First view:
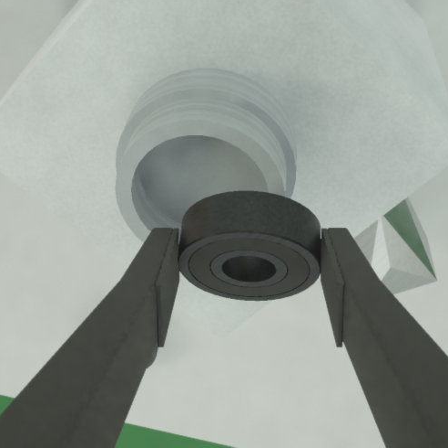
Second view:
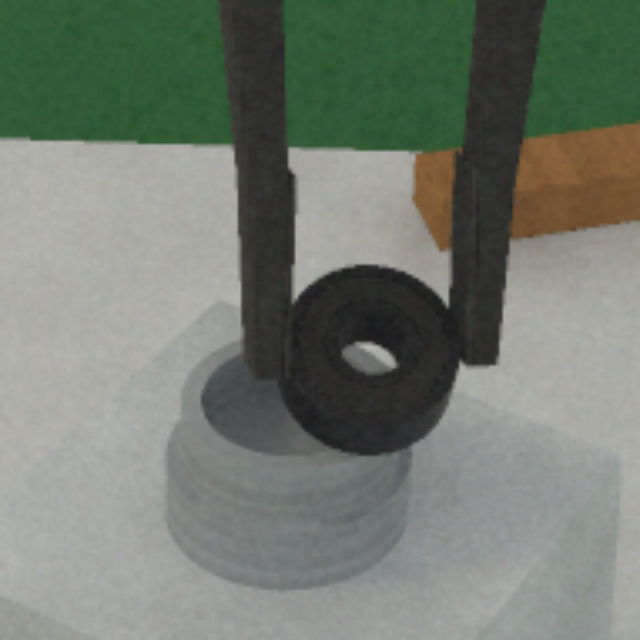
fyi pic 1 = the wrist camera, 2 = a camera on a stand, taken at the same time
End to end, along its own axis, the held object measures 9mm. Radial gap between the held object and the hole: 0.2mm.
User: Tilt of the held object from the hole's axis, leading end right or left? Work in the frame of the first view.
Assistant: Left

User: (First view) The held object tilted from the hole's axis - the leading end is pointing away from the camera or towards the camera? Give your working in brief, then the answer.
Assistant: If it were straight, the held object would be seen about 35° from end-on
It's seen about 59° from end-on
Its rear end leans 59 - 35 = 24° away from the camera, so its leading end points towards the camera
=> Towards

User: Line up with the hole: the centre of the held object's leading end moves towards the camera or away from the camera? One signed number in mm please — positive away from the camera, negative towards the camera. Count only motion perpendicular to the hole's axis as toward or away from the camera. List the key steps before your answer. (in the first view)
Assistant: The first view: leading end at (251, 229), hole at (199, 196)
The second view: leading end at (365, 373), hole at (291, 398)
Let g be the gap along the axis, d the offset away from the first view's camera, and s the offset to the right in the first view
s ≈ 11.2 mm
In the first view it looks 4.1 mm out along the axis: 0.55 g + 0.84 d - 0.05 s = 4.1
In the second view it looks 3.9 mm out along the axis: 0.8 g - 0.6 d + 0.03 s = 3.9
Solving: g = 5.8 mm, d = 1.8 mm
=> -1.8

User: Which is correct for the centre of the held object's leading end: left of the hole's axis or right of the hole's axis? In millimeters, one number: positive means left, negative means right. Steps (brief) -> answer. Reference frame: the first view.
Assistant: Leading end at (251, 229), hole at (199, 196)
Gap along the axis ≈ 5.7 mm
Pushed straight in, it lands at (253, 213)
Its miss has a component of 55.5 px right
Scale that way ≈ 4.95 px/mm
Offset = 55.5 / 4.95 = 11.2 mm
=> -11.2
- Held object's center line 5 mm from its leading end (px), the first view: (249, 252)
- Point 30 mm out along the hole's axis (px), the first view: (178, 291)
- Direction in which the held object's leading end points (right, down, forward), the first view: [0.05, -0.82, 0.57]
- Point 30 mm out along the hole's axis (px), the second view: (296, 231)
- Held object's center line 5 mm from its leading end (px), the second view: (369, 355)
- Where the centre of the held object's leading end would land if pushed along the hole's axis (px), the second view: (363, 404)
